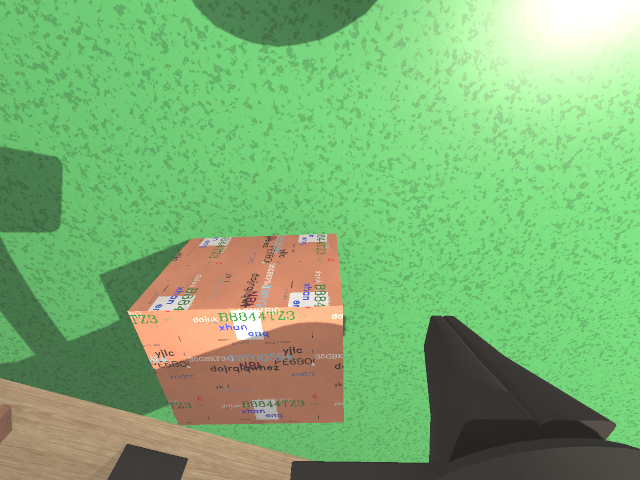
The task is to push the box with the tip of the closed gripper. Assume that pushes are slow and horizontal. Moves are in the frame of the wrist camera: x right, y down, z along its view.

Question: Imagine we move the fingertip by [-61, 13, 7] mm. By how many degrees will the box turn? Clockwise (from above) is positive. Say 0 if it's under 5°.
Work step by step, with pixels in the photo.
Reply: The push goes from [437, 330] to [287, 355].
In the photo, it goes mostly left.
The center of mass is at [262, 323]. Projected to the push's height, it's at [252, 362].
The push's line passes through the center of mass.
Pushing left, through the center of mass, slides it with almost no turn.
Answer: 0
